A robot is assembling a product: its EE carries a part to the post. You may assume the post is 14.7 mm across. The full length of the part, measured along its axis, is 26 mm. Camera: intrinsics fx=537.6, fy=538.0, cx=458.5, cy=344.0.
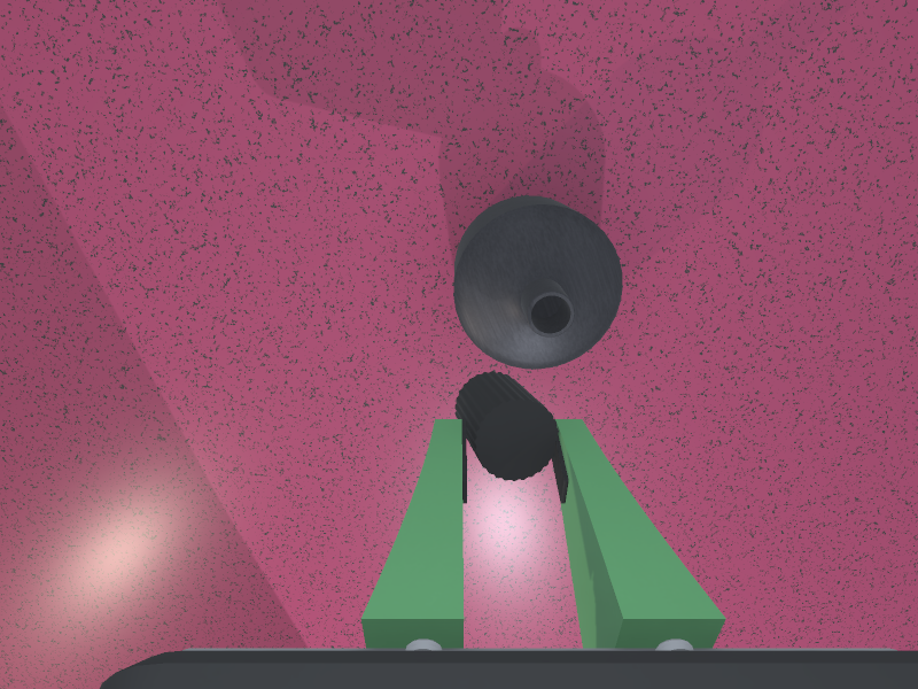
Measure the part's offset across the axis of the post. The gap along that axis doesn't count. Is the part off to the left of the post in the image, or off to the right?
It's off to the left.
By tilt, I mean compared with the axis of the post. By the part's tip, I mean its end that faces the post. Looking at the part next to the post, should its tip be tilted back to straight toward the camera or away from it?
Its tip should be tilted back toward the camera.
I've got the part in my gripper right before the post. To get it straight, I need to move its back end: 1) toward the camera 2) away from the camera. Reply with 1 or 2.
2
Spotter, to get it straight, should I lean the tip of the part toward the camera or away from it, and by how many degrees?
Toward the camera, 5°
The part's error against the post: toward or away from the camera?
Away
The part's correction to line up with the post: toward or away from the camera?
Toward
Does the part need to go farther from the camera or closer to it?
Closer to the camera, by 13.0 mm.
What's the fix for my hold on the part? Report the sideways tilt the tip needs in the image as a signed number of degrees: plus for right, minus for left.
13°
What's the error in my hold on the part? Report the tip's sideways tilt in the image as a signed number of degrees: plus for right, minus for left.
-13°
